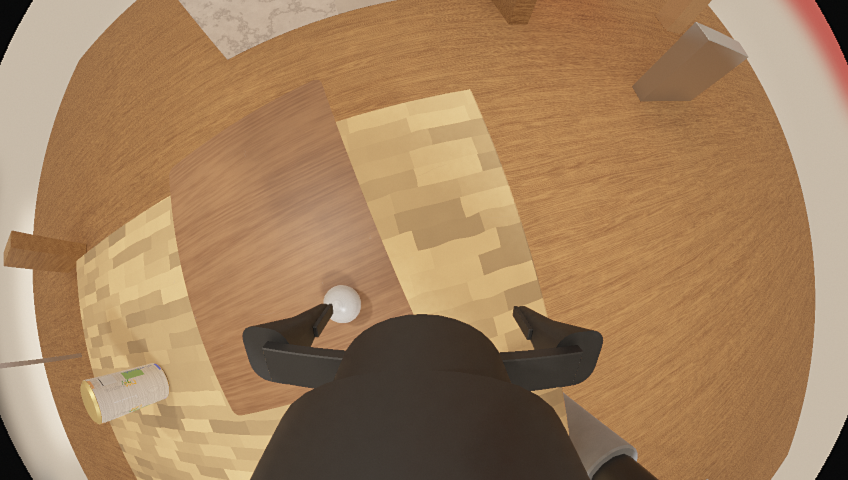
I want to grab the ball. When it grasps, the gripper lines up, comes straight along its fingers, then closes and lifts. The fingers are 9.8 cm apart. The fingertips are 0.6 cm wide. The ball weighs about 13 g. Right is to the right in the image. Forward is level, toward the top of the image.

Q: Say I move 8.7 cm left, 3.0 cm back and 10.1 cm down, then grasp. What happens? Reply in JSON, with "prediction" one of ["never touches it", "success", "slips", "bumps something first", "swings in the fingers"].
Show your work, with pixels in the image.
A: Open fingertips: [282, 323] and [380, 331]
Their height above the table: 1.7 cm
Way in: clear.
Between the pads: nothing. They close 0.3 cm to the side of it.
Answer: {"prediction": "never touches it"}

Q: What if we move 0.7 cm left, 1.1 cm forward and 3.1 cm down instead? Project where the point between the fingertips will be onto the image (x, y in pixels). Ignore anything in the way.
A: [412, 288]

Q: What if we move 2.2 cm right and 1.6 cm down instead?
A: [461, 308]

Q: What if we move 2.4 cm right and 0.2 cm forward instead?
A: [467, 308]

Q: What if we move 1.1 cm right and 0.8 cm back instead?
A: [443, 326]
